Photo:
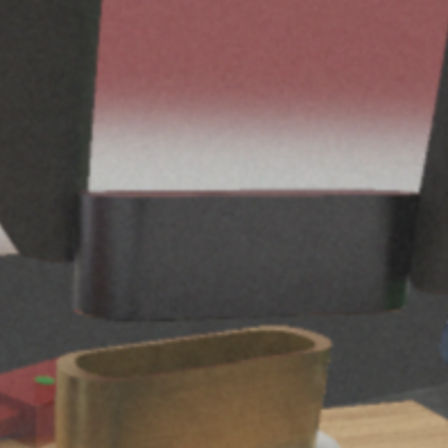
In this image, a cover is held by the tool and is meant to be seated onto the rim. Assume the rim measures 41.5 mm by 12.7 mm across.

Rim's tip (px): (199, 351)
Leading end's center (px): (240, 306)
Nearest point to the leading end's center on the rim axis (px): (202, 311)
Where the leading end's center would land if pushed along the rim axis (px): (236, 345)
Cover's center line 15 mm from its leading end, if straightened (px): (252, 193)
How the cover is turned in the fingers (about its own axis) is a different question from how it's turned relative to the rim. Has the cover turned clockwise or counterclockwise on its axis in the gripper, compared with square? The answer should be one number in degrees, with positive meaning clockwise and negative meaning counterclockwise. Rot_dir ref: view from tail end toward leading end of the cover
-22
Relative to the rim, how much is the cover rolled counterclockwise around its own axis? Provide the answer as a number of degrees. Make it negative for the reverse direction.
-14
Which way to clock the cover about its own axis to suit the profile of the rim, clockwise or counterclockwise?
Counterclockwise
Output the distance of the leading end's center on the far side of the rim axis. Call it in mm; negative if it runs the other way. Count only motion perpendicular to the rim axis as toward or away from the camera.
4.0
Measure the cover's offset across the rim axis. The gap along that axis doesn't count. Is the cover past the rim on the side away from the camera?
Yes
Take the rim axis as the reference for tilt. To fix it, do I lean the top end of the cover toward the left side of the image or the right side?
Right side
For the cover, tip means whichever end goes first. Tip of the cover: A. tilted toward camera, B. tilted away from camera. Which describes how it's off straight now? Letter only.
A
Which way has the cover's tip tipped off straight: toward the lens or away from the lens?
Toward the lens, by 5°.
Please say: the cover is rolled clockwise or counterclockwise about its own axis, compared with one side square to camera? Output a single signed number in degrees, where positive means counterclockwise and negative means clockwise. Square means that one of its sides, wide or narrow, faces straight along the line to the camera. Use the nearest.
24
